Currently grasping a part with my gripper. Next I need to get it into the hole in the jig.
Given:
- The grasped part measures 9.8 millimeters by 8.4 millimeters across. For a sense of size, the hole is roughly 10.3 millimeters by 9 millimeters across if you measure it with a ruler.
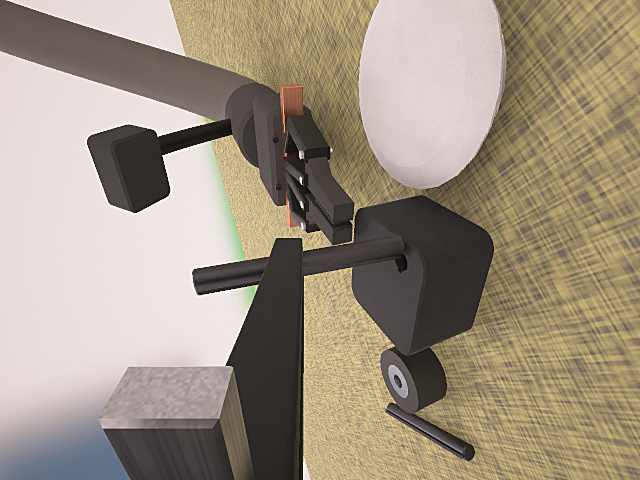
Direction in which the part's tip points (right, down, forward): [0.95, -0.15, 0.26]
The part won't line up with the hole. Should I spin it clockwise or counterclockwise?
Spin it 12° clockwise.
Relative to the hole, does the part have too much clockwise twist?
No.
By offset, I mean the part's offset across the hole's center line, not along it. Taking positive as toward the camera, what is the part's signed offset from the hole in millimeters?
+5.4 mm
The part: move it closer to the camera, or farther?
Farther
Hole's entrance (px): (401, 261)
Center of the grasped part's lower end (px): (400, 245)
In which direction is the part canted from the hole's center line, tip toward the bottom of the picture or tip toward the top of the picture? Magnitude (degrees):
Down, 5°
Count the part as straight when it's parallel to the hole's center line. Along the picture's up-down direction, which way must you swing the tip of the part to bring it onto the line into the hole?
Upward
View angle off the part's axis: 63°
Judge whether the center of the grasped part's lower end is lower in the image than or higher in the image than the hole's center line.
Higher
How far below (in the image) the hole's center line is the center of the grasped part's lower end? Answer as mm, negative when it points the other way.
-6.7
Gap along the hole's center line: 1.2 mm
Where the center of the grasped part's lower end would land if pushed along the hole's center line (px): (403, 244)
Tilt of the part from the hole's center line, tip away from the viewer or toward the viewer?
Toward
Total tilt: 8°
